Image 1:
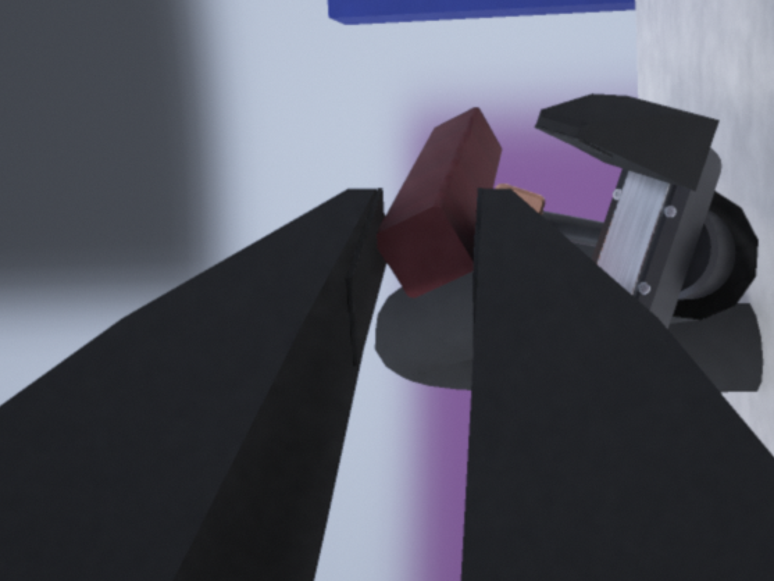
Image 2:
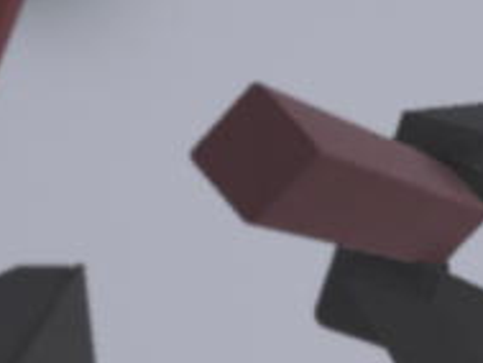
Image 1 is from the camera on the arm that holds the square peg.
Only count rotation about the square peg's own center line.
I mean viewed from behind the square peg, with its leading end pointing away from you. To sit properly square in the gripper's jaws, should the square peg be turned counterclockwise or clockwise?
Clockwise
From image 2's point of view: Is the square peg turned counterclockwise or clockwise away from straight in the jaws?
Clockwise
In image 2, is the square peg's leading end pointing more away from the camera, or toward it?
Toward
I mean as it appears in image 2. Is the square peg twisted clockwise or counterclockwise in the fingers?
Clockwise
